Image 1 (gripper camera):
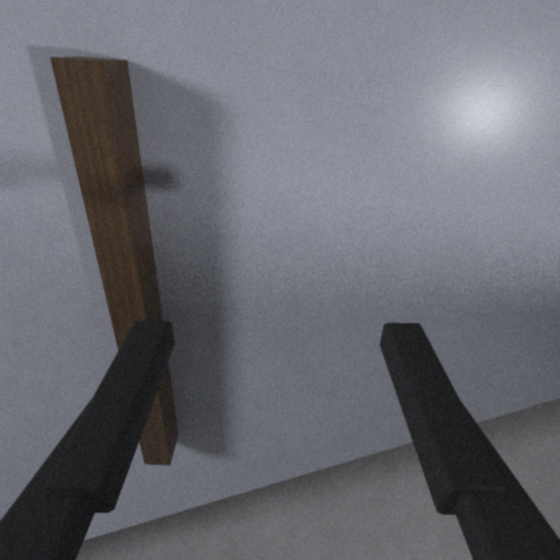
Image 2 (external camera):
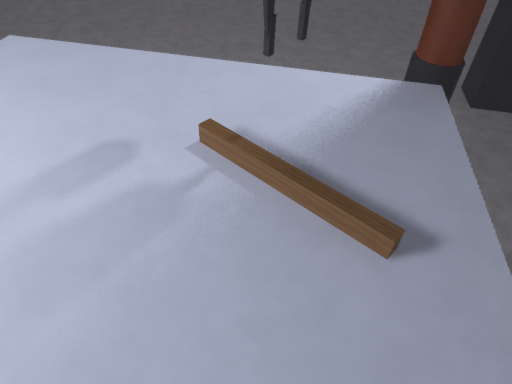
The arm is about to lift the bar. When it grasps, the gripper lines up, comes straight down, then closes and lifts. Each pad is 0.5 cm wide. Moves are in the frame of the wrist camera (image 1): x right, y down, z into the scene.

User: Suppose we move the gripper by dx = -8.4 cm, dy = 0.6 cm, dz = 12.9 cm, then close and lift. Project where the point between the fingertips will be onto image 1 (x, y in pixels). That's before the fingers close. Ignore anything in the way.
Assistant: (143, 312)

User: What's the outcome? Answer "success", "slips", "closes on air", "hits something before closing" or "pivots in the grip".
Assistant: success
